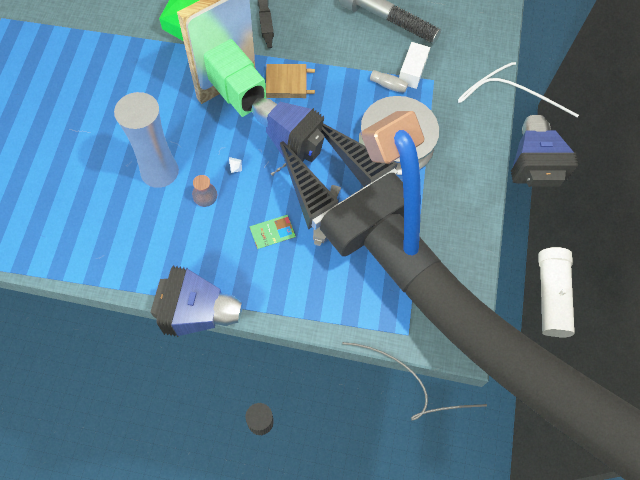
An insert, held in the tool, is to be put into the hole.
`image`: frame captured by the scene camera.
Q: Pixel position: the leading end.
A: (256, 104)

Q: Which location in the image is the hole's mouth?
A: (253, 98)

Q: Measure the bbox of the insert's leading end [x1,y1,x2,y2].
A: [251, 97, 260, 111]

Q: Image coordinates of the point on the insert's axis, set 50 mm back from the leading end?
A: (294, 132)

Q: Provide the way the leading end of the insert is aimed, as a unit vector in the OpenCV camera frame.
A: [-0.79, -0.59, 0.13]

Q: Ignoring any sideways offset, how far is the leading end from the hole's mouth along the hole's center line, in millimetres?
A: 4 mm

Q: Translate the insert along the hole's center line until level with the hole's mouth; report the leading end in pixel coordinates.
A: (253, 101)

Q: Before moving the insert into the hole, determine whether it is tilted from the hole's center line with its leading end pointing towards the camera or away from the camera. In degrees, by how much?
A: Towards, 11 degrees

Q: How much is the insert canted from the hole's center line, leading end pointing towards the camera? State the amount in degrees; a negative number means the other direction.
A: 11

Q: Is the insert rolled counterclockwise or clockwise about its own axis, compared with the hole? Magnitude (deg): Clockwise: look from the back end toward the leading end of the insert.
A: Clockwise, 3 degrees

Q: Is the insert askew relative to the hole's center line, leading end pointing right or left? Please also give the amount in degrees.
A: Left, 13 degrees

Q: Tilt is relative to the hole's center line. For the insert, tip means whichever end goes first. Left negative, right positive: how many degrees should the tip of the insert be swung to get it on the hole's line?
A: 13°

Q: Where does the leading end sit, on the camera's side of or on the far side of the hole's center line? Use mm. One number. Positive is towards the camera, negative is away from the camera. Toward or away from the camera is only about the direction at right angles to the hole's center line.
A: -5

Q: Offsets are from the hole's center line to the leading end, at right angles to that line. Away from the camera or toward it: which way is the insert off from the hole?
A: away
